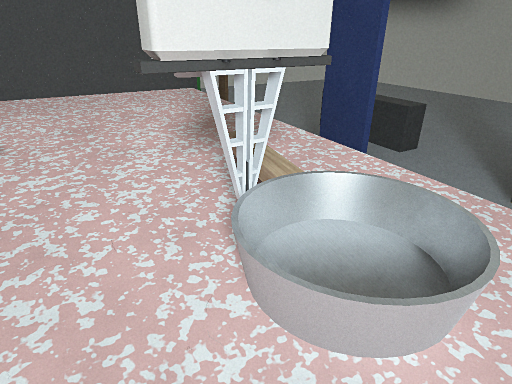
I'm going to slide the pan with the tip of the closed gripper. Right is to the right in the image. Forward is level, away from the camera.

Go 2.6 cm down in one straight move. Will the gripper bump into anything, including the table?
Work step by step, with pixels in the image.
Path of the gripper's tip: (244, 198) to (245, 229)
Height above the table: 1.3 cm to -1.2 cm
After 1.4 cm, a finger hits the table at (241, 214).
Answer: Yes
